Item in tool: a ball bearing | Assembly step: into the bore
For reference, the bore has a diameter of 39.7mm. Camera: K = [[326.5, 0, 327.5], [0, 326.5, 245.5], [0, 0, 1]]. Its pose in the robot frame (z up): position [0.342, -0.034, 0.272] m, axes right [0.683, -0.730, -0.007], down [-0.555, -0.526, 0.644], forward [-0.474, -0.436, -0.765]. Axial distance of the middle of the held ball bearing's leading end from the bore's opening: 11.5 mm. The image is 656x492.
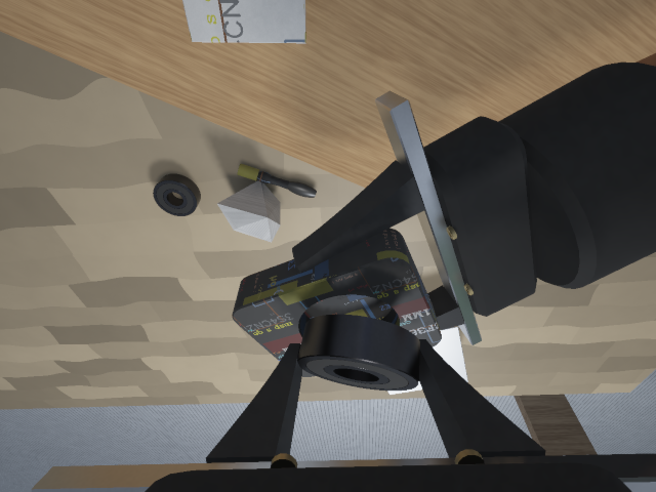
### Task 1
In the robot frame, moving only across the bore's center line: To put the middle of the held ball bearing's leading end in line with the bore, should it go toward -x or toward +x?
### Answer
-x

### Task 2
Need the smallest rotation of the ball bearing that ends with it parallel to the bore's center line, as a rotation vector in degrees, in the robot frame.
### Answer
[-2, 19, 0]

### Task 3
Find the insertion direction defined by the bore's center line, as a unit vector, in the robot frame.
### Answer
[0.01, 0.03, -1.00]

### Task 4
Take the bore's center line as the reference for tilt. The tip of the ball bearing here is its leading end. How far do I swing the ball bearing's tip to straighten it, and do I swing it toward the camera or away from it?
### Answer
14°, away from the camera

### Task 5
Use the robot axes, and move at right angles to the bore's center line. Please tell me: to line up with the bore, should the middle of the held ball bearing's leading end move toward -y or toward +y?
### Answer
-y

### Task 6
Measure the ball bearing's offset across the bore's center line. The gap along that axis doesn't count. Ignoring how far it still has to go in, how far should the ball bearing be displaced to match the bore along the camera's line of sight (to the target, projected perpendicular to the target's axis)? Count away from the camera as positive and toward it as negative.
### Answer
+10.5 mm

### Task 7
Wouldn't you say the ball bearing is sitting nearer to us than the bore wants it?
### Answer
Yes

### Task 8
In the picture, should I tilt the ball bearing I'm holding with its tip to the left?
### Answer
Yes

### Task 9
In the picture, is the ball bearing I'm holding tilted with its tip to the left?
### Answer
No

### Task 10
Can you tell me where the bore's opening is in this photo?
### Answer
[348, 327]

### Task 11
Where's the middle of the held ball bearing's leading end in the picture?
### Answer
[361, 337]

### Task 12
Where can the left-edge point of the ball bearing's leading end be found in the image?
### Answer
[305, 329]

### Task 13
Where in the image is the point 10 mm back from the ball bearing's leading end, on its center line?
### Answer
[357, 367]

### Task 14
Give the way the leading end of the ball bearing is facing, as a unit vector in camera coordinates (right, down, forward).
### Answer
[0.18, -0.82, 0.54]

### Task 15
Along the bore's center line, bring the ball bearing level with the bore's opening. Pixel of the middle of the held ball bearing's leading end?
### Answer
[358, 310]

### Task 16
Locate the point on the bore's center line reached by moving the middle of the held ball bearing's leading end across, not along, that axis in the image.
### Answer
[350, 354]

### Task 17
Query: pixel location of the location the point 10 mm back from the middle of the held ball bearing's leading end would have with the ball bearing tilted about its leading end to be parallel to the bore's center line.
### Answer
[363, 364]
